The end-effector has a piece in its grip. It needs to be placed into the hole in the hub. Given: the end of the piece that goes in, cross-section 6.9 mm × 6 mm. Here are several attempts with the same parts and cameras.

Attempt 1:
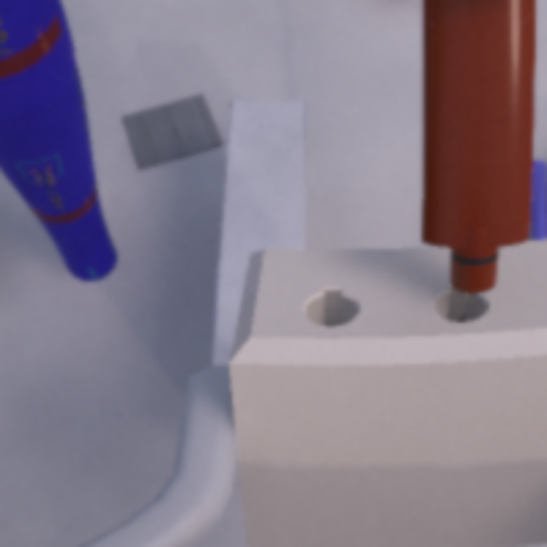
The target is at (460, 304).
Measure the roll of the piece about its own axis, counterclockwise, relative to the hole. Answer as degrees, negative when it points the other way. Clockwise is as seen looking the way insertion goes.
-6

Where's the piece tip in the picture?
(473, 283)

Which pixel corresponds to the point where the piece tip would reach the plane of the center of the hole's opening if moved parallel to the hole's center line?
(471, 303)

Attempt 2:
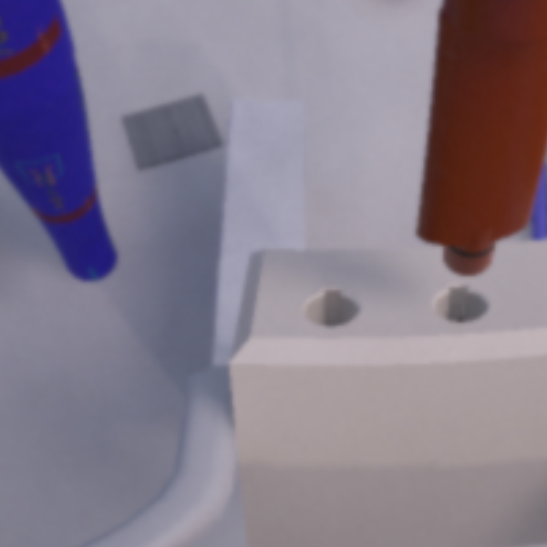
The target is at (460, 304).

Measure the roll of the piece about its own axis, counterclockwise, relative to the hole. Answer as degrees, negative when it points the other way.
+7

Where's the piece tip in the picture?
(467, 257)

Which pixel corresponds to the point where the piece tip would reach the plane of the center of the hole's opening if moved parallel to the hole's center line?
(461, 317)

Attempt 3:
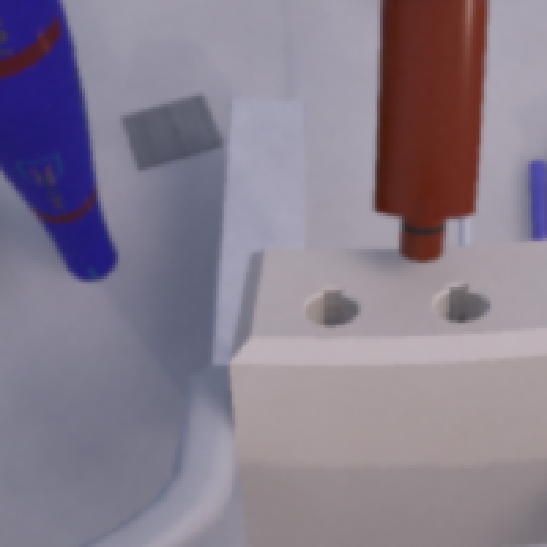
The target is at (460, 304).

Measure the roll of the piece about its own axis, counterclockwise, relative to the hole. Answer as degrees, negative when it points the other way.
-6

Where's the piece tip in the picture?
(421, 252)

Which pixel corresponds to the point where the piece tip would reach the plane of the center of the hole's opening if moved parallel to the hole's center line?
(420, 273)

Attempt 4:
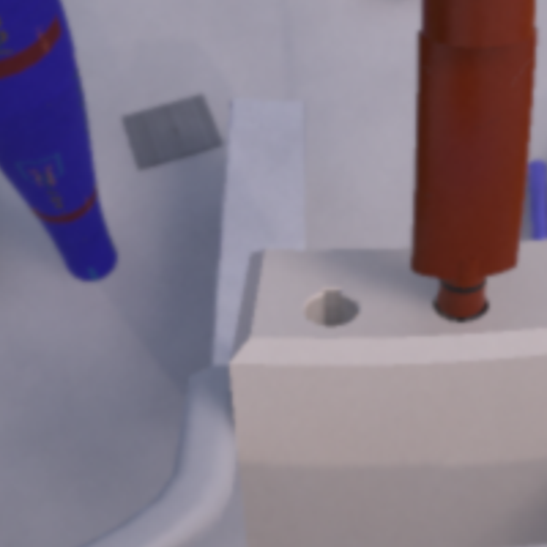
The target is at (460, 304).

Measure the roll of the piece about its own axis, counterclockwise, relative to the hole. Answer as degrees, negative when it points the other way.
0

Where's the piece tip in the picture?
(460, 303)

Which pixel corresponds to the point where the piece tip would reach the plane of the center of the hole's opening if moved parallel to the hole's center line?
(460, 304)
